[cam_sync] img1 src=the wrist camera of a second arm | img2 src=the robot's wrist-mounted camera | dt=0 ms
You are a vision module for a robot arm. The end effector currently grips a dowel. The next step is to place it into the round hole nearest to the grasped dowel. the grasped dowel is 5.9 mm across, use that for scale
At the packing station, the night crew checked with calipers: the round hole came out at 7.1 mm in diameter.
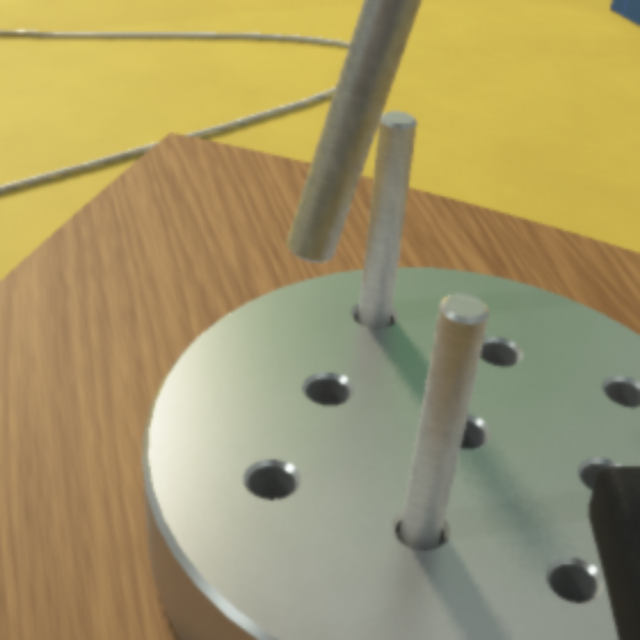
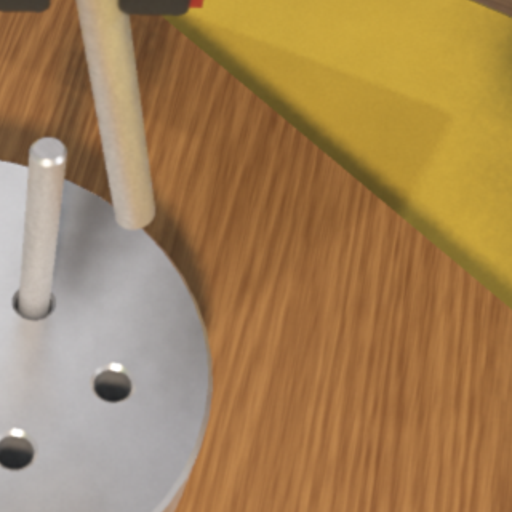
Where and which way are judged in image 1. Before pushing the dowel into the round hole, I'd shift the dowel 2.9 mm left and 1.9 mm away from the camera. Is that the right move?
Not yet. Tilt the dowel's back end 13 degrees left and 7 degrees toward the camera, pivoting on its bottom. Then make that move, and push it straight in.
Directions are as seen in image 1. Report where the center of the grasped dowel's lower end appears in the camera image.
(308, 253)
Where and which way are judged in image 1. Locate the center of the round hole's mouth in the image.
(271, 479)
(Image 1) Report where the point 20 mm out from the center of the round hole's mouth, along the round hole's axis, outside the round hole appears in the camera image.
(277, 372)
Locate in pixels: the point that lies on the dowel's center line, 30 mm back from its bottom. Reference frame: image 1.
(386, 19)
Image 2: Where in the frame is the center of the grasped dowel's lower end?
(135, 216)
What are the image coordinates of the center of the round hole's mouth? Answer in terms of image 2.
(113, 383)
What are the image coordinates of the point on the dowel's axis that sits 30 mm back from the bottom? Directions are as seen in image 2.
(109, 53)
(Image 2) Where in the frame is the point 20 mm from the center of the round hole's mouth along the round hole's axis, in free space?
(128, 316)
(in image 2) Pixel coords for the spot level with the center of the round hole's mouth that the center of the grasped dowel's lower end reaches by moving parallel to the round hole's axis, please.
(104, 369)
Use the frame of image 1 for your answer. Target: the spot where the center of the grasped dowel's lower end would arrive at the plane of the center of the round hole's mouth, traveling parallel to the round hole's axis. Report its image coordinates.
(291, 489)
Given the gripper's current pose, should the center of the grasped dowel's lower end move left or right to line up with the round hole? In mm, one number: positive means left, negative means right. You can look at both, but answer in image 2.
-2.2
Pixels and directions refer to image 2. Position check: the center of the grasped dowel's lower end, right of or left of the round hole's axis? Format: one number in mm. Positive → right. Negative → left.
-2.2
